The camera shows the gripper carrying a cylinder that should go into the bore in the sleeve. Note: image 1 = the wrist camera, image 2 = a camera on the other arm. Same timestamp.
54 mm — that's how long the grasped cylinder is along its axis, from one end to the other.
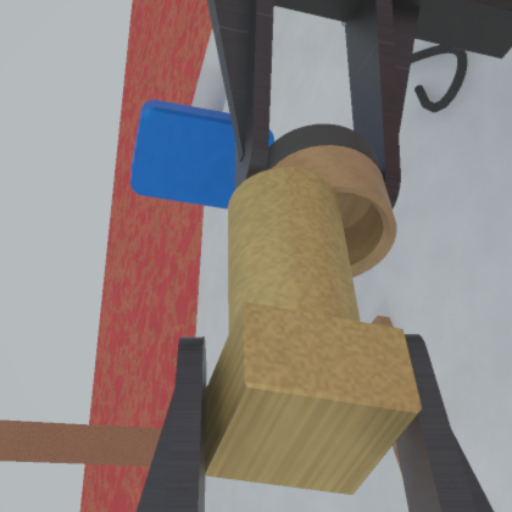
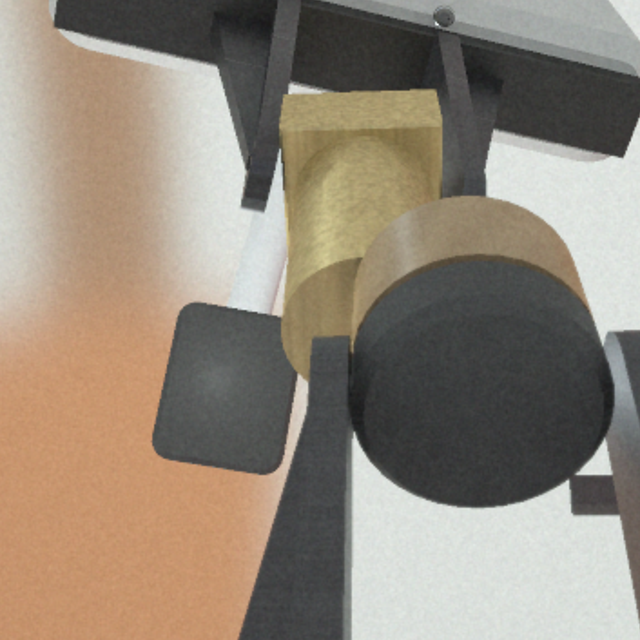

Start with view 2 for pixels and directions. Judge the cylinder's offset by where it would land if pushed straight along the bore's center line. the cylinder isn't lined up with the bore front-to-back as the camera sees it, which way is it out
back, away from the camera

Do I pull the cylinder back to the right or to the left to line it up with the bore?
right

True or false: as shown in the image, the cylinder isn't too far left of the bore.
False
